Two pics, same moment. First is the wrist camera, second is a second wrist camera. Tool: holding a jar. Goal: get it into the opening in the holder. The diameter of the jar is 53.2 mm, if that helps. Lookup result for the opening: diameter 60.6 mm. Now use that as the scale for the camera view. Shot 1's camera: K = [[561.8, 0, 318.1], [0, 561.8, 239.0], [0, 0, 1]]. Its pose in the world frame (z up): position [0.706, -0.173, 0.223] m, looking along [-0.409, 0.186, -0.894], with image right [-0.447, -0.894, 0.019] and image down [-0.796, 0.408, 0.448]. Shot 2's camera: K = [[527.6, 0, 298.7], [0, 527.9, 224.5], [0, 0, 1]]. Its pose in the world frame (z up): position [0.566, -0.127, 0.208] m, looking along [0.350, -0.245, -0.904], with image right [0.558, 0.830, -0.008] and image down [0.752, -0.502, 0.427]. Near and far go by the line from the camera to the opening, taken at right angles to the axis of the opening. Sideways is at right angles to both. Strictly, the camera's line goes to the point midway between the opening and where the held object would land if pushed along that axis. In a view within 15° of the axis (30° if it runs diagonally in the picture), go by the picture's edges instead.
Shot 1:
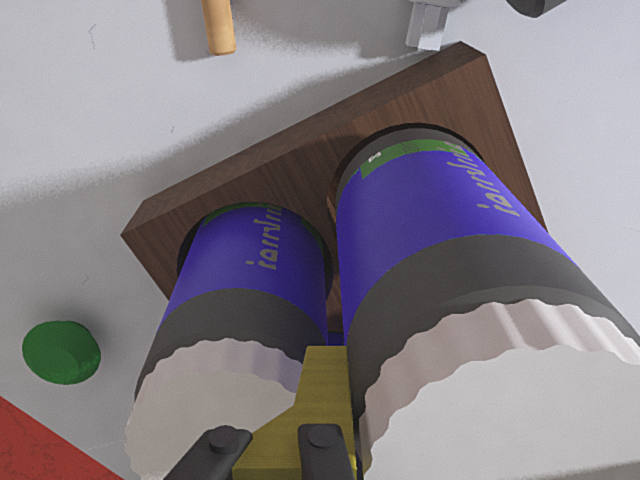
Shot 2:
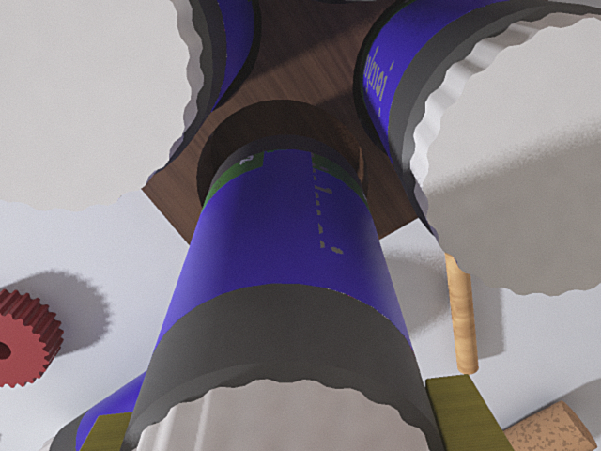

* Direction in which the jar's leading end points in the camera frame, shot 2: [-0.02, -0.46, 0.89]
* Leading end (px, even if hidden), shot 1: (411, 202)
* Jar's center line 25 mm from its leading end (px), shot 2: (286, 244)
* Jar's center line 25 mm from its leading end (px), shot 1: (423, 232)
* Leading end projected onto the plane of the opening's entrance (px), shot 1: (407, 192)

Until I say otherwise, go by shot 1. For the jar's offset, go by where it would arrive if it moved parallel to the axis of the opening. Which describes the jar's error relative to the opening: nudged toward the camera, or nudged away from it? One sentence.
It's nudged toward the camera.
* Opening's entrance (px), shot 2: (282, 185)
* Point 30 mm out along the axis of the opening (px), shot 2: (278, 221)

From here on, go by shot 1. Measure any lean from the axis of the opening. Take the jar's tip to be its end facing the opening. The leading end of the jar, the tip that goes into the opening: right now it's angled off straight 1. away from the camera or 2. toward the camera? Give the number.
1

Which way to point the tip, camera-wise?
Toward the camera.
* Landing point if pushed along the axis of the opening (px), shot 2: (287, 197)
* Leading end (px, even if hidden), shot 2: (286, 208)
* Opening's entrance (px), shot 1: (409, 204)
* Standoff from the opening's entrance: 9.8 mm

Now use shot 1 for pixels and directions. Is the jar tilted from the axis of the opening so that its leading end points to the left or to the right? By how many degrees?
0 degrees
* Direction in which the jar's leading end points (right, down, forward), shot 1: [0.00, -0.42, 0.91]
